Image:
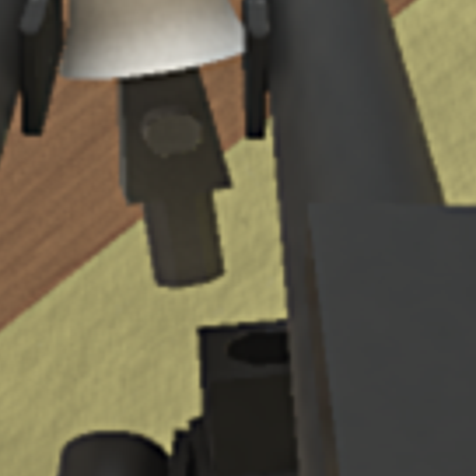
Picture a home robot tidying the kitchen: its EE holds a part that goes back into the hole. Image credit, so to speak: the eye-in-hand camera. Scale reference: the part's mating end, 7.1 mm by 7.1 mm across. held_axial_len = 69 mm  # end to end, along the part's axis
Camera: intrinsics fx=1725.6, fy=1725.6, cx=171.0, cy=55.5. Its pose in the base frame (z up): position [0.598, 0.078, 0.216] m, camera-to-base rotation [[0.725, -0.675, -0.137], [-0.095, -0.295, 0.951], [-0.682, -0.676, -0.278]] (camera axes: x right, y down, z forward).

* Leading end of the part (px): x=189, y=277
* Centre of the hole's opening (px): x=267, y=346
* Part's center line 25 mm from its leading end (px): x=151, y=34
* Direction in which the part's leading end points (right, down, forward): [0.15, 0.98, 0.13]
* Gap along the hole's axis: 8.3 mm
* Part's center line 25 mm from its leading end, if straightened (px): x=173, y=38
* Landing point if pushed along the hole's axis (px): x=194, y=354
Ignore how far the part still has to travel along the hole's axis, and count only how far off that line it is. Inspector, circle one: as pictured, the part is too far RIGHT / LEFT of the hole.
Left
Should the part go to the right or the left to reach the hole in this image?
The right
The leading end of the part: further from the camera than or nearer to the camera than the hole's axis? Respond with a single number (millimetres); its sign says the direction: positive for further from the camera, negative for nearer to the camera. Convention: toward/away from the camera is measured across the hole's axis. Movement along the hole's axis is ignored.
-0.8
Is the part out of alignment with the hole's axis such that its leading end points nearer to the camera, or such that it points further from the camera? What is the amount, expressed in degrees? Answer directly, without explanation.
Nearer, 7°
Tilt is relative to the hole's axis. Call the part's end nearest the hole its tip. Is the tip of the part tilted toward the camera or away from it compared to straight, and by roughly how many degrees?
Toward the camera, 7°
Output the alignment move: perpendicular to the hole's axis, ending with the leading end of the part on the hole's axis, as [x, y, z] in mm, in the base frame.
[5.8, 0.0, -4.8]
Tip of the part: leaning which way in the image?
Right
